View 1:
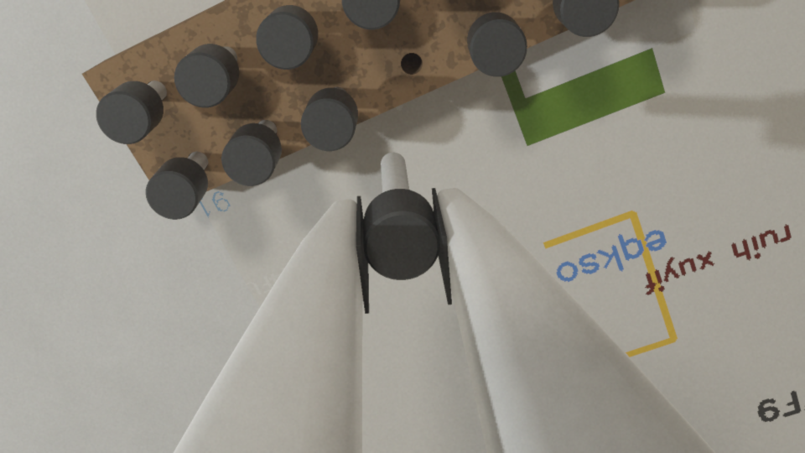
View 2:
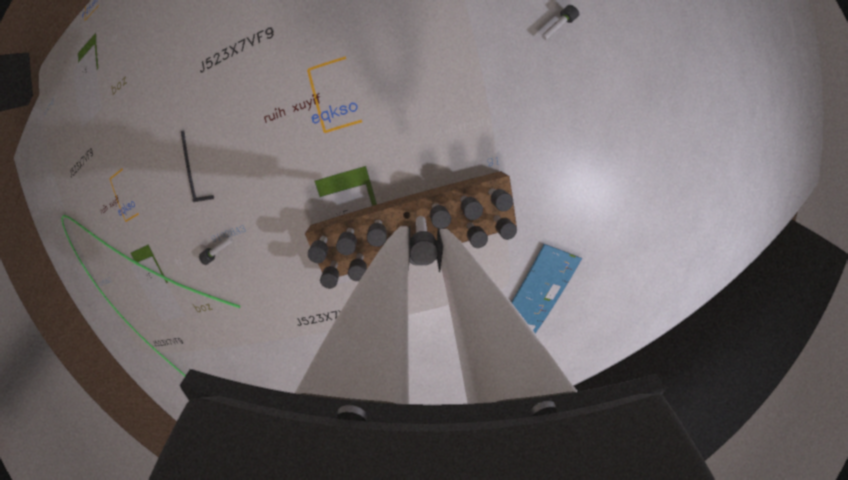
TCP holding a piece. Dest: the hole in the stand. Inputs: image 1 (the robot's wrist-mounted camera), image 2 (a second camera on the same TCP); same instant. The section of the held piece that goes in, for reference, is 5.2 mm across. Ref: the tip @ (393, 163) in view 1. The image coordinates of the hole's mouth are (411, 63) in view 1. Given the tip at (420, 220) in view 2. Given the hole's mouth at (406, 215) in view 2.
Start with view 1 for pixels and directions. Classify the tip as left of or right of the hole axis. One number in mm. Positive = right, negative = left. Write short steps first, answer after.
Tip at (393, 163), hole at (411, 63)
Gap along the axis ≈ 40.6 mm
Pushed straight in, it lands at (396, 110)
Its miss has a component of 14.7 px left
Scale that way ≈ 3.93 px/mm
Offset = 14.7 / 3.93 = 3.7 mm
So: -3.7
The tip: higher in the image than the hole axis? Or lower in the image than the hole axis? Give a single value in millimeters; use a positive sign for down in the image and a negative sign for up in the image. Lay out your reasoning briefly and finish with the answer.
Tip at (393, 163), hole at (411, 63)
Gap along the axis ≈ 40.6 mm
Pushed straight in, it lands at (396, 110)
Its miss has a component of 46.8 px down in the image
Scale that way ≈ 3.88 px/mm
Offset = 46.8 / 3.88 = 12.1 mm
So: 12.1
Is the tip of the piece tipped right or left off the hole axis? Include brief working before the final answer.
Tip at (393, 163)
30 mm back along its center line: (399, 221)
If it were straight, that would be at (388, 221)
The difference has a component of 10.2 px right
At about 5.74 px/mm, that's 10.2 / 5.74 = 1.8 mm
Its tail end leans asin(1.8 / 30) = 3° that way, so its tip points left
So: left
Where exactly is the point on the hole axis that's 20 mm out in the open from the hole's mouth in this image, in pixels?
(411, 83)
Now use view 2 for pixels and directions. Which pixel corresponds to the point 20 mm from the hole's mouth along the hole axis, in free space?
(408, 225)
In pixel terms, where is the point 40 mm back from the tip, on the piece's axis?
(423, 252)
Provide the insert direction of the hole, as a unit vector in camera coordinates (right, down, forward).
[-0.10, -0.41, 0.91]
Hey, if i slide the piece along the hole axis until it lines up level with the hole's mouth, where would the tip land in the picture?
(415, 199)
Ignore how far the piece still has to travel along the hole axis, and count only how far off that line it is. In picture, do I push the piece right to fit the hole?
No
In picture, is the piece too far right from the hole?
Yes
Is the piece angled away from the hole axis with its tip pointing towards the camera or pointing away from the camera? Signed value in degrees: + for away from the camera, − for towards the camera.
1
